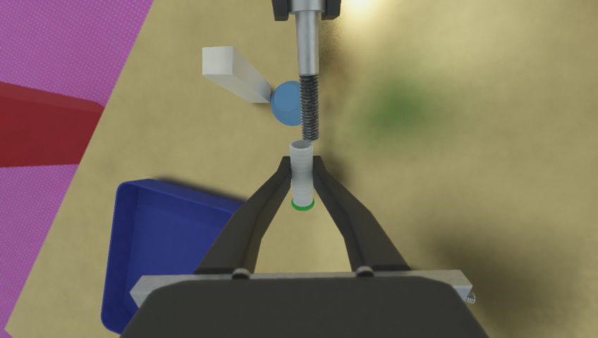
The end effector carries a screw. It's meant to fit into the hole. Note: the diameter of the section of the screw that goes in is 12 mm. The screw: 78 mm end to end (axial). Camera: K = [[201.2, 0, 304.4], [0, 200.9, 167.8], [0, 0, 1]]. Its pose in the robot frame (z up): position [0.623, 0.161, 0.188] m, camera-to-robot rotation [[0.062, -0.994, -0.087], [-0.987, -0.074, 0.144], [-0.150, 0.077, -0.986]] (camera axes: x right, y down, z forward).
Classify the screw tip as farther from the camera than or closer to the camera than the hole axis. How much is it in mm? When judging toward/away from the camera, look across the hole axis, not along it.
farther, 5.6 mm

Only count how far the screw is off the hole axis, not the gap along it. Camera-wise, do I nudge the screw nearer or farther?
nearer

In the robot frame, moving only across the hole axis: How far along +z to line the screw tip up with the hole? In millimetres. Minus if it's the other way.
5.7

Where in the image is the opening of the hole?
[301, 144]

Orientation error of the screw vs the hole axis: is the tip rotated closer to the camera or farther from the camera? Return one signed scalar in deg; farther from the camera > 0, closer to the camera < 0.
0

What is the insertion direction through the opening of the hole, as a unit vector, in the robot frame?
[-0.88, 0.00, -0.47]

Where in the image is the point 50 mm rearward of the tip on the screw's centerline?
[307, 54]

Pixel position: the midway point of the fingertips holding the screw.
[306, 18]

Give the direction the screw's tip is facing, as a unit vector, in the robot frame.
[-0.88, -0.03, -0.47]

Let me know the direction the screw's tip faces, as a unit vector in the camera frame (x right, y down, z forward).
[0.04, 0.85, 0.53]

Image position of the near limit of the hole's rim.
[301, 148]

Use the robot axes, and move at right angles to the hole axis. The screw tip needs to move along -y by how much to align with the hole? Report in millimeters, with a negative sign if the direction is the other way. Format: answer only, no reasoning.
-5.4

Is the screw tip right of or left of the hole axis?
right

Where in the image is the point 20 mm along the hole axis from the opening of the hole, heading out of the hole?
[300, 114]

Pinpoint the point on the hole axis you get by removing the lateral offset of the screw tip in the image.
[301, 142]

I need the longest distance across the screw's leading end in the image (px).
17 px

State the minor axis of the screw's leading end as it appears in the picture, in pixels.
7 px

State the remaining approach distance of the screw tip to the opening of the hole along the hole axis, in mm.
1.5 mm

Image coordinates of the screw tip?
[310, 138]

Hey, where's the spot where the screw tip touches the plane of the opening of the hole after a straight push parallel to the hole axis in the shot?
[310, 140]
